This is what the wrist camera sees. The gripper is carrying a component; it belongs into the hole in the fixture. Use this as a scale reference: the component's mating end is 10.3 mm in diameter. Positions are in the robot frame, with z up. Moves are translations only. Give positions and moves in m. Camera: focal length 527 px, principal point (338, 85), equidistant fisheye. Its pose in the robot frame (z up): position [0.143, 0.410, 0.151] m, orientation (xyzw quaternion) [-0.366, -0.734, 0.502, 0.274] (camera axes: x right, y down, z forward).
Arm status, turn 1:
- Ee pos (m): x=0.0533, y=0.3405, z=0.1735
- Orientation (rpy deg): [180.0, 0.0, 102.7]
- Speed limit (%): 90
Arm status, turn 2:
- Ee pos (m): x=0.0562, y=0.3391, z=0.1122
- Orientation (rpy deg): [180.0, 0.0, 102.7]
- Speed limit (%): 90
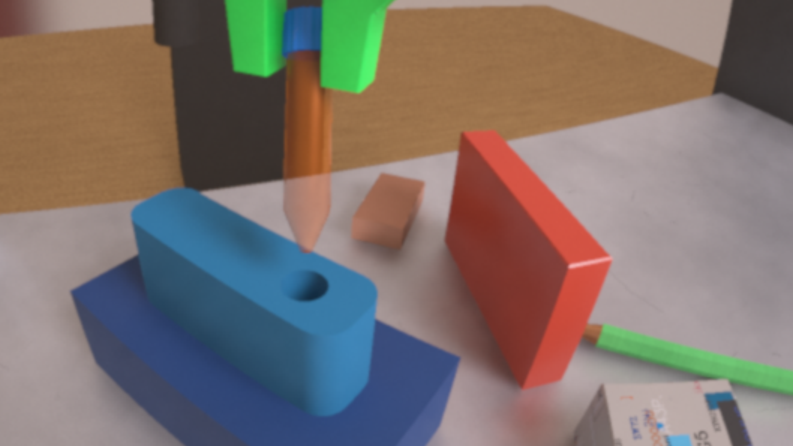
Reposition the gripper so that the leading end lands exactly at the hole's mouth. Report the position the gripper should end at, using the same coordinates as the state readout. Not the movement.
x=0.0562, y=0.3387, z=0.1019
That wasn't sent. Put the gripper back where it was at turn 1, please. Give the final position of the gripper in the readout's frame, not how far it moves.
x=0.0533, y=0.3405, z=0.1735
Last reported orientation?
[180.0, 0.0, 102.7]
